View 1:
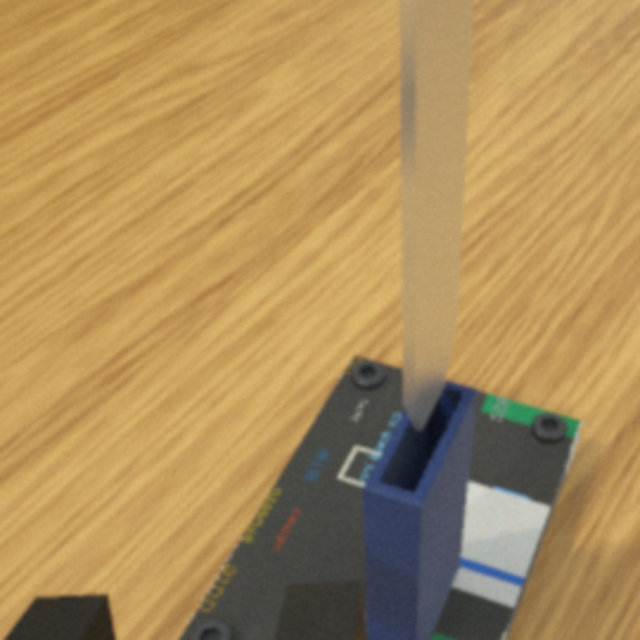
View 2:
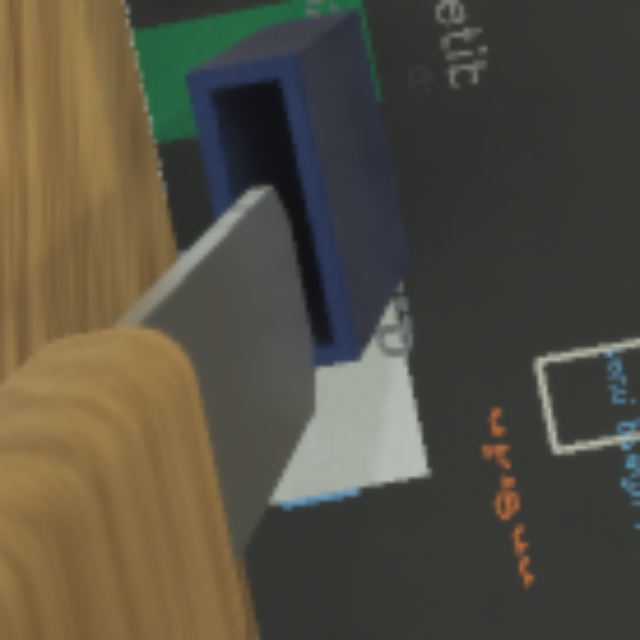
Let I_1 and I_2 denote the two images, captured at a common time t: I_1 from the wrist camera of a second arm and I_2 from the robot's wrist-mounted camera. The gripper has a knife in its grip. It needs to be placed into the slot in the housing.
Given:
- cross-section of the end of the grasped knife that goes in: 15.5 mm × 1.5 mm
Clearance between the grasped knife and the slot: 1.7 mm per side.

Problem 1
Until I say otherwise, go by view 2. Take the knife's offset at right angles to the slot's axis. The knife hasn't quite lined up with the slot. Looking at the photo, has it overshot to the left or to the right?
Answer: It has overshot to the right.

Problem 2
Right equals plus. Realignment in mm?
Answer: -1.6 mm

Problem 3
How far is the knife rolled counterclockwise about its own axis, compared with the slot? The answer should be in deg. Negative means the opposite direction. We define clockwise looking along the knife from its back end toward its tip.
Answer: -1

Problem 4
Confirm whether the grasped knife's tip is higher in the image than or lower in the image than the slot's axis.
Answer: lower

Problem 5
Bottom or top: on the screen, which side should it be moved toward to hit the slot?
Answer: top

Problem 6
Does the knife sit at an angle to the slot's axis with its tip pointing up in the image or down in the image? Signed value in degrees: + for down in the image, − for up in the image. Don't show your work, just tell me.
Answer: 1
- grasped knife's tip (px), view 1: (430,407)
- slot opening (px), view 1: (422,434)
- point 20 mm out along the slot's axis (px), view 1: (427,320)
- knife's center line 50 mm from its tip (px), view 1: (438,49)
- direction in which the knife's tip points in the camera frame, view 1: [-0.01, 0.65, 0.76]
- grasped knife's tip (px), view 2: (295,282)
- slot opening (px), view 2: (272,218)
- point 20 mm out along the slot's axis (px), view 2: (233,262)
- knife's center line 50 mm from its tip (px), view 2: (197,422)
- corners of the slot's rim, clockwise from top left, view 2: (210,92), (279,79), (334,343), (265,356)
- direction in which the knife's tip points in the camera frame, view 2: [0.00, -0.15, 0.99]
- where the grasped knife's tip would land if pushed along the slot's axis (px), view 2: (296,281)
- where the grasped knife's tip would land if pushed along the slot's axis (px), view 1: (430,408)

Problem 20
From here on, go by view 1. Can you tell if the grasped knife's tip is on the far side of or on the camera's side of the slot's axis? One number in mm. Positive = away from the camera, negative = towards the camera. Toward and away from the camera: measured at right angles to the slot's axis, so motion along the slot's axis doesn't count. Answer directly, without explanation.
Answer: 4.6

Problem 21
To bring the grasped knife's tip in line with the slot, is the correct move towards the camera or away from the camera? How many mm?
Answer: towards, 4.6 mm
